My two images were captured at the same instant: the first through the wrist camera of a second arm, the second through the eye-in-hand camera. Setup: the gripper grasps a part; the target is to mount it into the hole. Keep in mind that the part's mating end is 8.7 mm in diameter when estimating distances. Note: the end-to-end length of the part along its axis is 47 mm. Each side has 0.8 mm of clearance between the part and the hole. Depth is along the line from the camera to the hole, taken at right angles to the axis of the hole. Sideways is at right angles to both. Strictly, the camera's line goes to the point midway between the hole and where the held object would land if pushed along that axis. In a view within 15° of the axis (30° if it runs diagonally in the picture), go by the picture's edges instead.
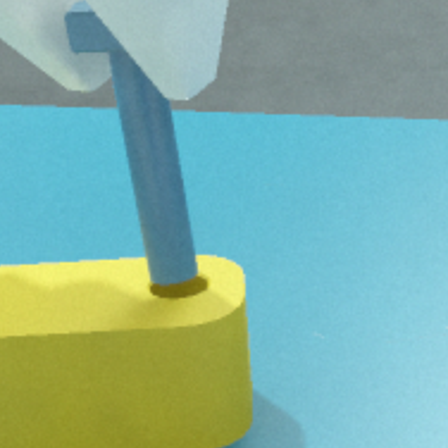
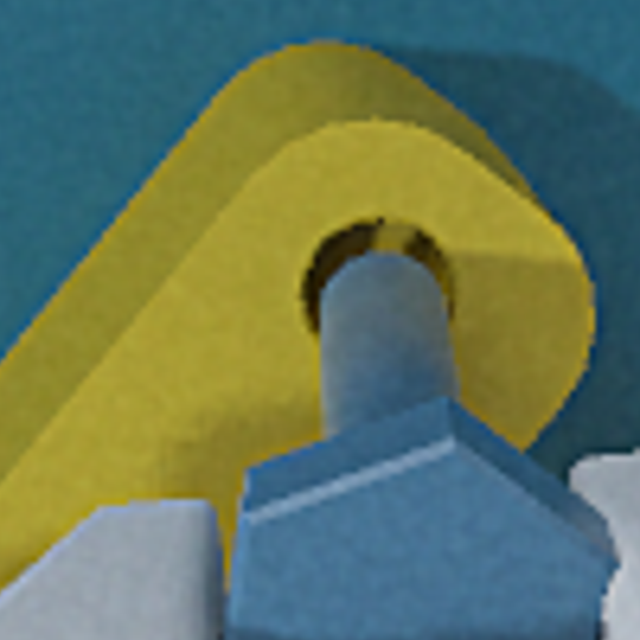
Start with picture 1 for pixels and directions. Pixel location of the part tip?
(174, 275)

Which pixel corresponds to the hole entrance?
(178, 284)

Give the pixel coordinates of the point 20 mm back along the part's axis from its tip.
(154, 164)

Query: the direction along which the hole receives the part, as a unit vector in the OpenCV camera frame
[0.08, 0.87, 0.49]

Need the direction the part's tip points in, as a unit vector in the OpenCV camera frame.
[0.16, 0.90, 0.41]

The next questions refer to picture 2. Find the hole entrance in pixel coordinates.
(379, 291)

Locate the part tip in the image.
(382, 311)

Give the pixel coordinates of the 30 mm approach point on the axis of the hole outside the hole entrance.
(457, 460)

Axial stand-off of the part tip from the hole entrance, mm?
2.0 mm

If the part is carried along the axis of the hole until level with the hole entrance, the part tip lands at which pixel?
(378, 301)

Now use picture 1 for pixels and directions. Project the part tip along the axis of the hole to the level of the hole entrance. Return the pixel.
(175, 285)

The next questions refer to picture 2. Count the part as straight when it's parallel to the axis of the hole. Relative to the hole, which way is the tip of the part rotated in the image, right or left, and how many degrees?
Right, 6 degrees

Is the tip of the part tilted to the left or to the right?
The tip is tilted to the right.

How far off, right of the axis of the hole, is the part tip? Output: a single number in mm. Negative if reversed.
-0.4

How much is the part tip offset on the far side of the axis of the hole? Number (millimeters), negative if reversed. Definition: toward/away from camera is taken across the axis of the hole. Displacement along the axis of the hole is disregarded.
+0.7

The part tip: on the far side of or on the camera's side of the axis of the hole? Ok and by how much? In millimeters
0.7 mm to the far side
